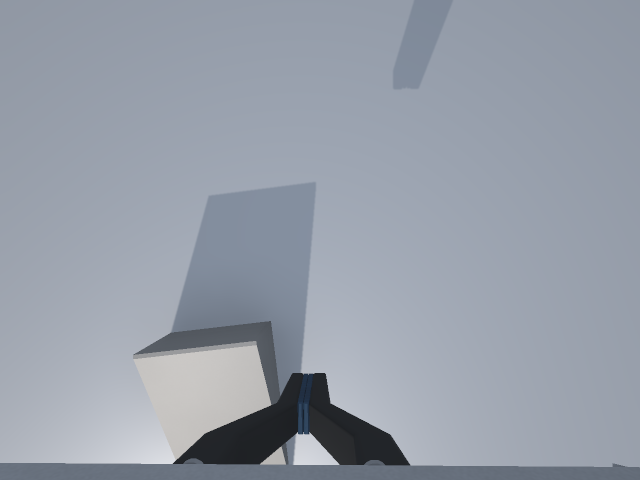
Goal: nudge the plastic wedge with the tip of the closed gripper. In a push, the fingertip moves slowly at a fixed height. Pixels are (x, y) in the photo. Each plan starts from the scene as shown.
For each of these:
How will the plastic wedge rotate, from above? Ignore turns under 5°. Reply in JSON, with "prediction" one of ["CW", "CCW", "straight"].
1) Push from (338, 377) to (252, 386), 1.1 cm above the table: {"prediction": "straight"}
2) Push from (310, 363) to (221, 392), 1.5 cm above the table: {"prediction": "straight"}
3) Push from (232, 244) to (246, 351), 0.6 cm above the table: {"prediction": "CW"}
